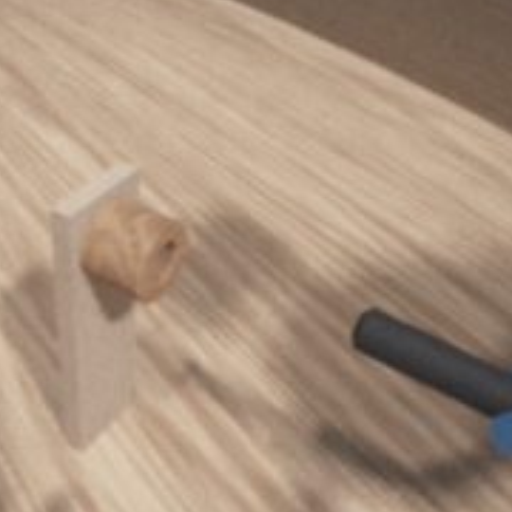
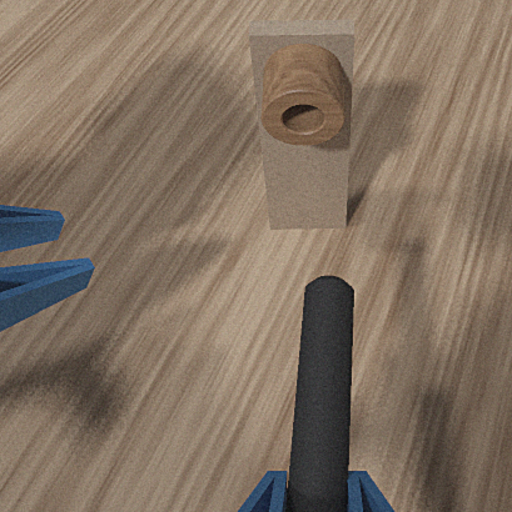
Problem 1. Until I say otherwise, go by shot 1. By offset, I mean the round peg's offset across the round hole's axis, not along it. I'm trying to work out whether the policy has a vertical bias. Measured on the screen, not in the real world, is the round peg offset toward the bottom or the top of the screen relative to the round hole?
Top
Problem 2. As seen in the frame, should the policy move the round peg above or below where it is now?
Below
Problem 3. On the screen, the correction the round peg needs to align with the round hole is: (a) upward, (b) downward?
(b) downward
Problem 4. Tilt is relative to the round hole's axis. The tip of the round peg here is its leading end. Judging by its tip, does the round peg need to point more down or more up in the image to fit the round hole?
down
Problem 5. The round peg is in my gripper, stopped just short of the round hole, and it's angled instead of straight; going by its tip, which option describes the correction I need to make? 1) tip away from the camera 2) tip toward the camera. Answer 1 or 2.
2
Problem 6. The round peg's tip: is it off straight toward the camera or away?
Away, by 3°.
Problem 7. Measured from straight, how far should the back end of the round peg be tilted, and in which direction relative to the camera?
3°, away from the camera
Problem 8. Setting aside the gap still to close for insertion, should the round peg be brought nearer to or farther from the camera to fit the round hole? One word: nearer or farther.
nearer
